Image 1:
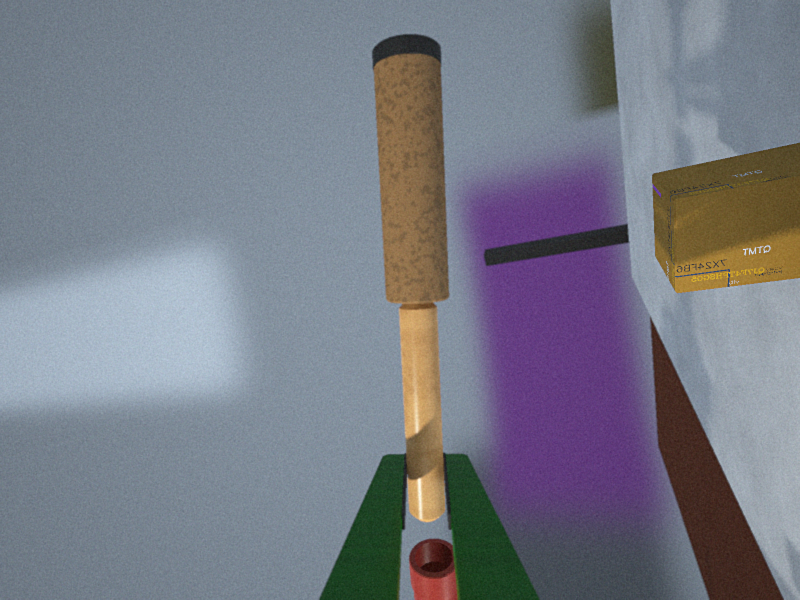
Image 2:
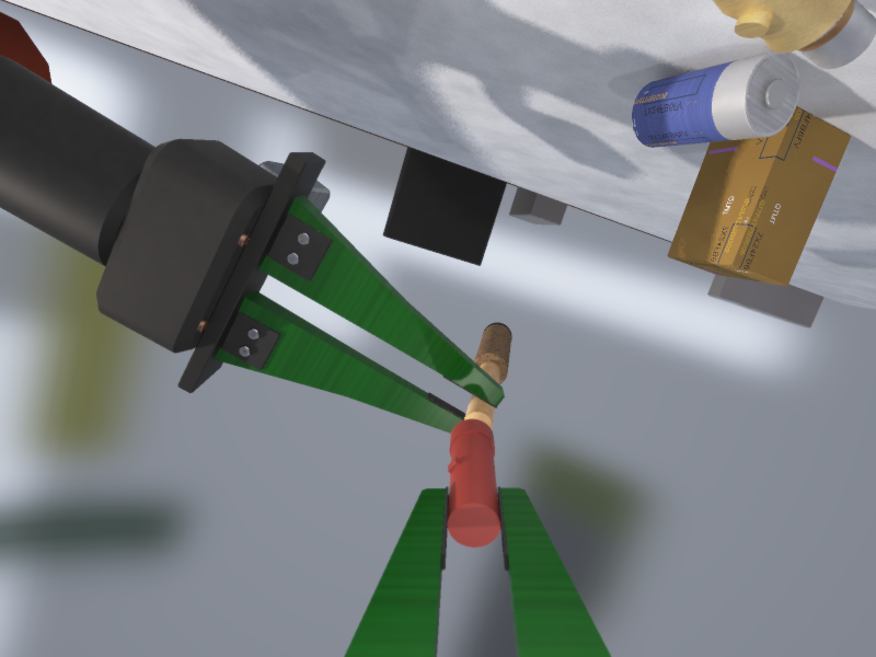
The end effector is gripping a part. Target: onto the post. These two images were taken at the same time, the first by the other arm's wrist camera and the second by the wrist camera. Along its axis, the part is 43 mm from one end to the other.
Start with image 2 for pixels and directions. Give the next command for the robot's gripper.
Swing the part's rear end 7 degrees left, pivoting on its leading end. Shift the part 1.0 mm right and 1.9 mm away from the camera. Then push it straight on.
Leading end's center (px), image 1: (433, 556)
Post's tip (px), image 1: (427, 514)
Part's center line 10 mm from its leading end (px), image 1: (435, 584)
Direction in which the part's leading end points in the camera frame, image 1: [-0.07, -0.97, -0.24]
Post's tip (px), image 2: (477, 427)
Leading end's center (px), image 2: (472, 437)
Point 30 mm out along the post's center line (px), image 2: (467, 471)
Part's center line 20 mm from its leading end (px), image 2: (472, 472)
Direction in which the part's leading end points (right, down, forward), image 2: [0.06, -0.30, 0.95]
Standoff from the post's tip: 12.0 mm
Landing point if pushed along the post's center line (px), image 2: (475, 422)
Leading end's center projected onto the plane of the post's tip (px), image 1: (432, 518)
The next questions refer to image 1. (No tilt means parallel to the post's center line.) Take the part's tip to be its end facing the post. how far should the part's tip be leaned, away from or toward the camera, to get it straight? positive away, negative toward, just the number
+7°
